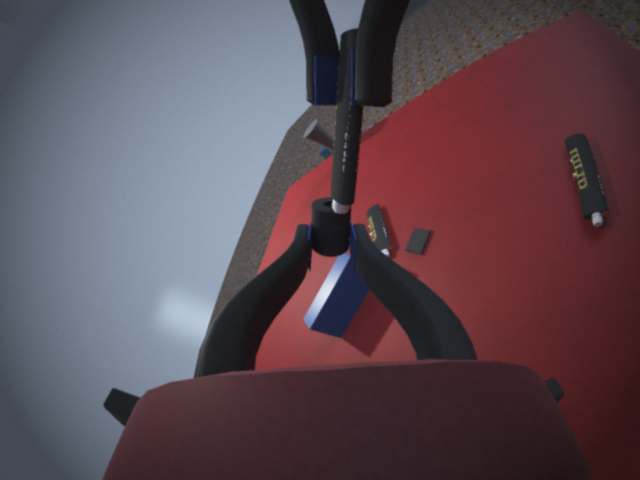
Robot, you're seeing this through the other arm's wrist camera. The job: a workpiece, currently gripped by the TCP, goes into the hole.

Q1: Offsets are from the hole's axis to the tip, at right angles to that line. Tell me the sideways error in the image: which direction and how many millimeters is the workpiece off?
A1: Right, 4 mm
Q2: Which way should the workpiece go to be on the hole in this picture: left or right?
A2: left
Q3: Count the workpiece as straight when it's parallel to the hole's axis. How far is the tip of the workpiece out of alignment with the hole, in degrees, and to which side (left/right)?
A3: 3 degrees, left
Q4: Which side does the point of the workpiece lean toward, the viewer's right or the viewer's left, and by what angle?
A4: The viewer's left, 3°
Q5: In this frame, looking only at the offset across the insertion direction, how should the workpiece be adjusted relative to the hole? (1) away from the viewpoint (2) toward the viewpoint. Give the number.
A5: 1
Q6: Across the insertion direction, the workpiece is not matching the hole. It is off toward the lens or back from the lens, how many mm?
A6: Toward the lens, 10 mm.
